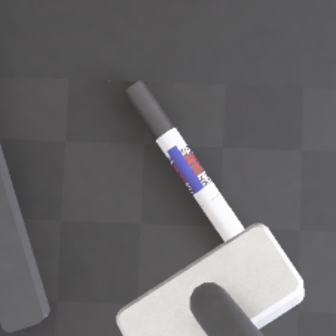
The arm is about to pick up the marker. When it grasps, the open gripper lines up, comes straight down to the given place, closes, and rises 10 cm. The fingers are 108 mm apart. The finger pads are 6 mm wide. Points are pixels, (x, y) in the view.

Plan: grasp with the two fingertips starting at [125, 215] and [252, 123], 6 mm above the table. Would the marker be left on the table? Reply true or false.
false
